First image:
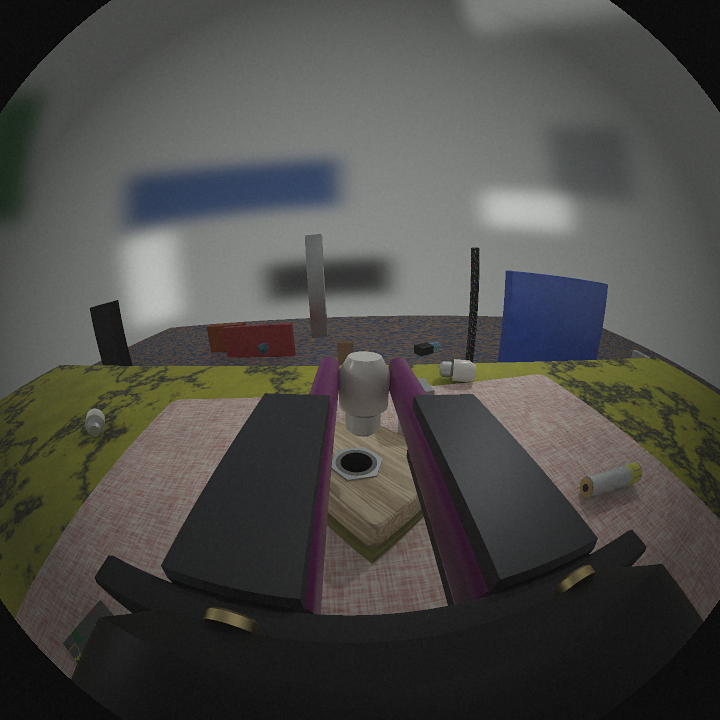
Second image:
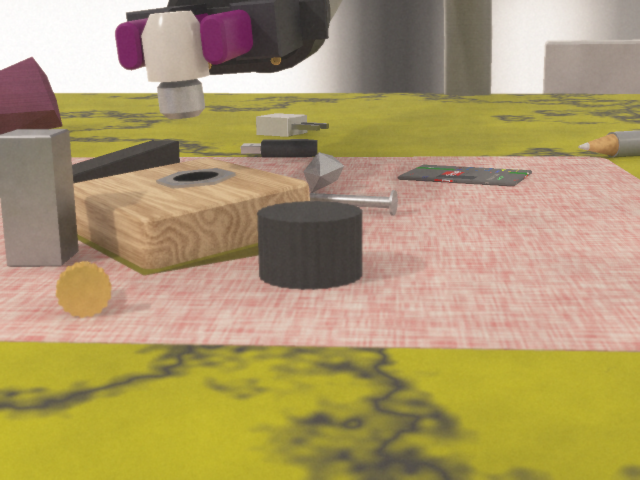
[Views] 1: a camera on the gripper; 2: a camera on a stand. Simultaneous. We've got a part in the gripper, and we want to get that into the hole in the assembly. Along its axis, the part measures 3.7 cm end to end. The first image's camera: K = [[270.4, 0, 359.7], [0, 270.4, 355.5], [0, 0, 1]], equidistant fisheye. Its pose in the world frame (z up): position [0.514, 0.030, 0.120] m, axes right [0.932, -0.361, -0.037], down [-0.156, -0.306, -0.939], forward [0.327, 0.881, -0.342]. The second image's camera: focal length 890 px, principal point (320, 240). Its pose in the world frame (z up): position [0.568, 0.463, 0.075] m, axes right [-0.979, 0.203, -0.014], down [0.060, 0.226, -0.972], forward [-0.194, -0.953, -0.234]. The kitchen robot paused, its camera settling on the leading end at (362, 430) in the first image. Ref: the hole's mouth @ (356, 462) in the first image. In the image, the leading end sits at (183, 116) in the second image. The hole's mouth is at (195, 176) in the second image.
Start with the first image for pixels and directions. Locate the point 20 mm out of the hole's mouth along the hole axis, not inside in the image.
(357, 431)

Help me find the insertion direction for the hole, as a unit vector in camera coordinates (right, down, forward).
[-0.02, 0.96, 0.29]

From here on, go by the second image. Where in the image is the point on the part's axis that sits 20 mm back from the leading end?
(176, 61)

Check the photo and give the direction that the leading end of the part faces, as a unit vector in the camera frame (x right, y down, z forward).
[0.08, 0.96, 0.28]

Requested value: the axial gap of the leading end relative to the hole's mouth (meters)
0.0222 m

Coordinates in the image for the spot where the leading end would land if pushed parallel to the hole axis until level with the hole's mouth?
(190, 175)

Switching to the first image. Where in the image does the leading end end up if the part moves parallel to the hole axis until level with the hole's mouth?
(361, 465)

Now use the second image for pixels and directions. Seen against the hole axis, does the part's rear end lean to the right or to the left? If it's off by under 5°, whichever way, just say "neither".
neither

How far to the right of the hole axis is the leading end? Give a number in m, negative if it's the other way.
-0.0018

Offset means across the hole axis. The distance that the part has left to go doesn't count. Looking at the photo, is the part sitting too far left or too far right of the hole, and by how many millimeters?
Too far left, 1.8 mm

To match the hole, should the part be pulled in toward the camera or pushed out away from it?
Pulled in

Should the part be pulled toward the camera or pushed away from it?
pulled

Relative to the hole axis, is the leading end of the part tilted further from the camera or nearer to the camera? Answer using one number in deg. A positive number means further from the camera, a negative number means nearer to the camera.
0
